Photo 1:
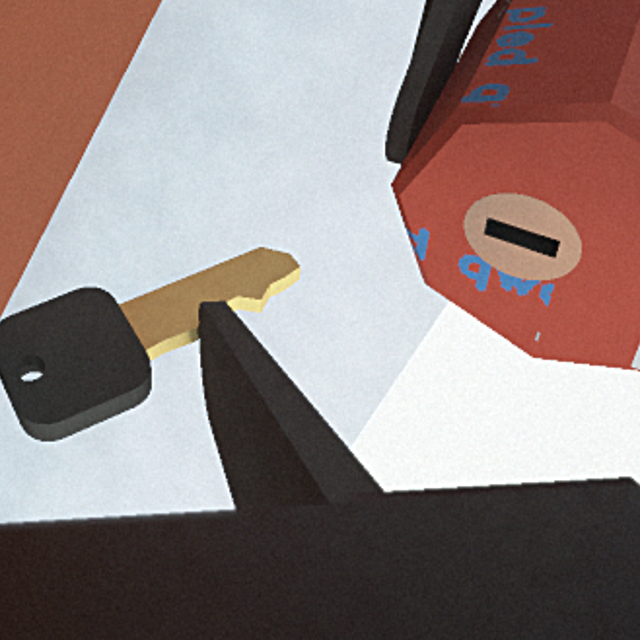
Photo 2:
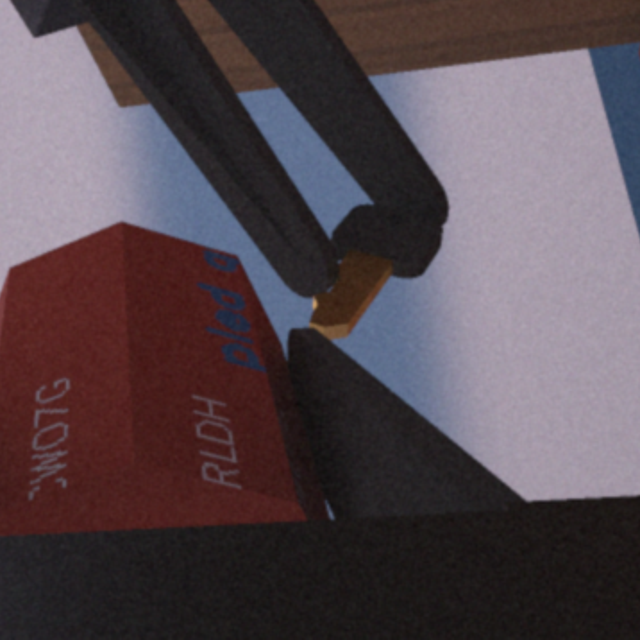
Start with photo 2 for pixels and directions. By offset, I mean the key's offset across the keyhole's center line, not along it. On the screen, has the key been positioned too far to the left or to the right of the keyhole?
It has been positioned too far to the right.
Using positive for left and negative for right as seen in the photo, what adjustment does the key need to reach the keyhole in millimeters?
+25 mm
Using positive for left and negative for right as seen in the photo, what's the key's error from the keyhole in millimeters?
-25 mm
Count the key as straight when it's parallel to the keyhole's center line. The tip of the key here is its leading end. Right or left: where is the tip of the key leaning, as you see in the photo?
left
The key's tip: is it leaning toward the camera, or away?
toward
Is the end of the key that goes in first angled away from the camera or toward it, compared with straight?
toward
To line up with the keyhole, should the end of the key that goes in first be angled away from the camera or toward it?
away
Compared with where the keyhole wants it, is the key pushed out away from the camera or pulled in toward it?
Pushed out
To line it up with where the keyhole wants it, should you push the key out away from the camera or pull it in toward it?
Pull in
